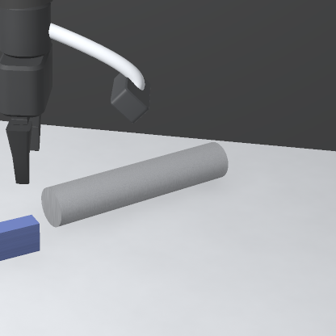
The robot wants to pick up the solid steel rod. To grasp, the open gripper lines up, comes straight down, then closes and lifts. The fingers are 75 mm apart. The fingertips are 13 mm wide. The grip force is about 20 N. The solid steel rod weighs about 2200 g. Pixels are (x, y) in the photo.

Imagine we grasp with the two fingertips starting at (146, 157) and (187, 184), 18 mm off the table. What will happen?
It swings in the fingers, since they grip too far from its center of mass.
